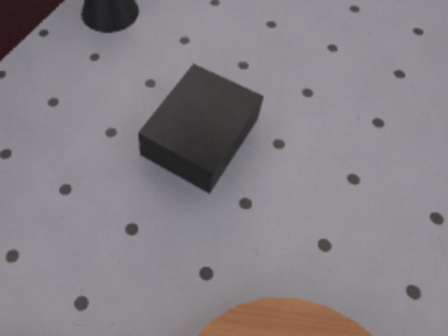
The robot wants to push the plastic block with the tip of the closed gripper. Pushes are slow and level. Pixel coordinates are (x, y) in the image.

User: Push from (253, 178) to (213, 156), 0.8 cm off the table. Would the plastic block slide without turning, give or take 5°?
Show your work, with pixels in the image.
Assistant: In the image, it goes mostly left.
The center of mass is at (201, 125). Projected to the push's height, it's at (200, 130).
The push's line passes below the center of mass.
Pushing left, below the center of mass, turns it clockwise.
Answer: No
